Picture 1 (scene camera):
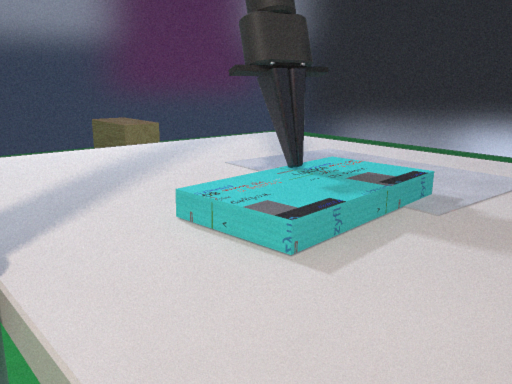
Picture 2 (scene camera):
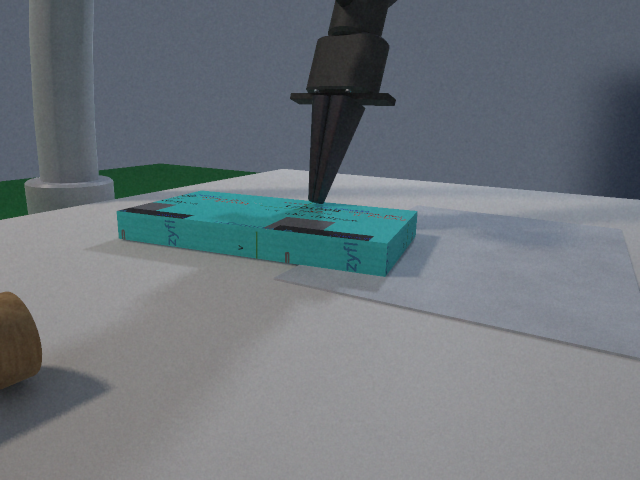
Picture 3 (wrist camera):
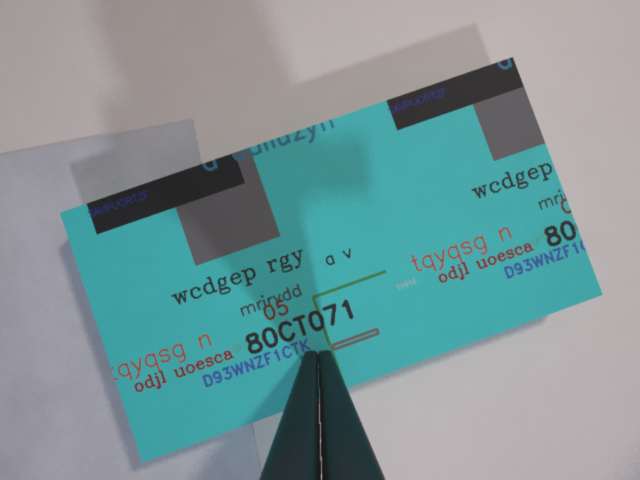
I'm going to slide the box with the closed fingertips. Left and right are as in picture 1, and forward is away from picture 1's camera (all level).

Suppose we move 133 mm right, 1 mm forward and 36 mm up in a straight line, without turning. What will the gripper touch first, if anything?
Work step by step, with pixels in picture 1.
Path of the gripper's tip: [295, 167] to [438, 130]
Height above the table: 25 mm to 61 mm
Nothing is in the way.
Answer: Nothing
